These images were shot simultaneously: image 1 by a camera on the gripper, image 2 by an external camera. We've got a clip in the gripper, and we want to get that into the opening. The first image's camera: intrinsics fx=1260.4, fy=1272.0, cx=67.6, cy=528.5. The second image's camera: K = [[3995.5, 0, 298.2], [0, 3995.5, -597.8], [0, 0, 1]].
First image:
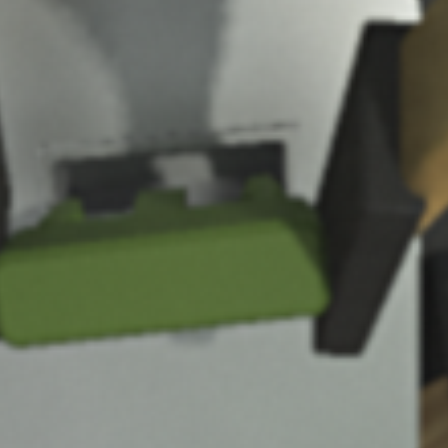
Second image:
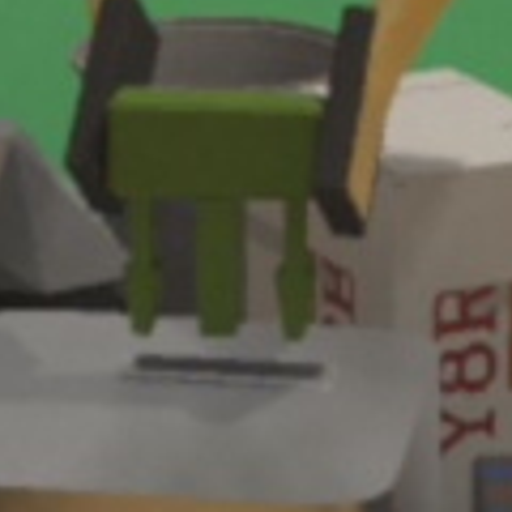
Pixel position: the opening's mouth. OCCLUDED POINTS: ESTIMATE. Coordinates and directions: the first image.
[169, 179]
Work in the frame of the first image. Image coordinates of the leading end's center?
[165, 216]
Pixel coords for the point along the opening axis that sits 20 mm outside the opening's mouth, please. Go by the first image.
[167, 205]
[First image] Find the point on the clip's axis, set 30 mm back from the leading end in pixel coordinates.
[158, 267]
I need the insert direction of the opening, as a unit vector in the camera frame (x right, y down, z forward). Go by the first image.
[0.08, -0.41, 0.91]
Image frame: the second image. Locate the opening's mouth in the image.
[227, 366]
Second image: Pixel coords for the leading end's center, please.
[219, 331]
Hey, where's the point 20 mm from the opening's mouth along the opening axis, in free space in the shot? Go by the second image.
[227, 248]
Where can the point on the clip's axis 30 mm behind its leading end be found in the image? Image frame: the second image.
[218, 152]
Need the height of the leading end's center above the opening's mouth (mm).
7.2 mm
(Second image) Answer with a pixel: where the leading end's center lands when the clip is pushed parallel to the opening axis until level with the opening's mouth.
[219, 373]
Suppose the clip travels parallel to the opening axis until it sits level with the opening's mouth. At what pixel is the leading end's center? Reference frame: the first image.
[166, 207]
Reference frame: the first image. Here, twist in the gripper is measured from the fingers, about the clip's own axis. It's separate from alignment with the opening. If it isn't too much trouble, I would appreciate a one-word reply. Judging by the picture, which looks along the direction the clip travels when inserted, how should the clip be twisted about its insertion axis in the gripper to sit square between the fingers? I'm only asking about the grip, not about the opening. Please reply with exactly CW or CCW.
CW
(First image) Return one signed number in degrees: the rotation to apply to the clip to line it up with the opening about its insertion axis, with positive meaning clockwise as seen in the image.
2
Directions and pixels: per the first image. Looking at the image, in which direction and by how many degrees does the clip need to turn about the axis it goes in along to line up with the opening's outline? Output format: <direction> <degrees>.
clockwise 2
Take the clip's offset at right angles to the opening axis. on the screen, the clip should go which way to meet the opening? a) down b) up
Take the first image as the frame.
b
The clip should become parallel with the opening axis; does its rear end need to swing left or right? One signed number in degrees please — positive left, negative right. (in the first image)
-1
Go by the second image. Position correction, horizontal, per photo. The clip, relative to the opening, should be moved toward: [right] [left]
Right
